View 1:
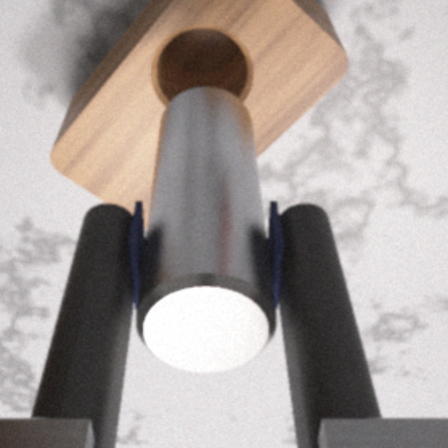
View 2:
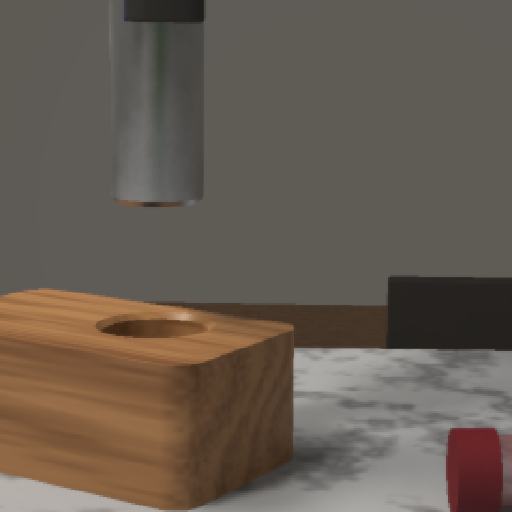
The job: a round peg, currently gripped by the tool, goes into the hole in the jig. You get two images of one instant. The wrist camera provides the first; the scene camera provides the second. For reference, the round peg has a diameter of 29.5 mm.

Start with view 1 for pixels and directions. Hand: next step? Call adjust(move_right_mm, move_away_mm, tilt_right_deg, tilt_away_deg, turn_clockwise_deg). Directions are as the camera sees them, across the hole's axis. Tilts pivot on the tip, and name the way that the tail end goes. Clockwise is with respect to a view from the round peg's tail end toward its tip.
adjust(-1.5, 0.7, 0, 0, 0)
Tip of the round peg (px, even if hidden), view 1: (206, 127)
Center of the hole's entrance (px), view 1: (202, 75)
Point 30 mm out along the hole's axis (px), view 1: (201, 113)
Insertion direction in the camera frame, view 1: [0.00, -0.62, 0.79]
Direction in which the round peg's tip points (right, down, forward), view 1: [0.00, -0.62, 0.79]
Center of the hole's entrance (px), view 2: (155, 324)
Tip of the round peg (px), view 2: (157, 201)
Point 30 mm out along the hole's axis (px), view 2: (155, 233)
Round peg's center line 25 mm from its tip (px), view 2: (157, 124)
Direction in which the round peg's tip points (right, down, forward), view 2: [-0.02, 0.99, 0.14]
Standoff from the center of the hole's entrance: 40.7 mm
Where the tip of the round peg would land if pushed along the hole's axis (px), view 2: (157, 325)
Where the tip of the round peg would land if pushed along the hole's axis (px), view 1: (206, 73)
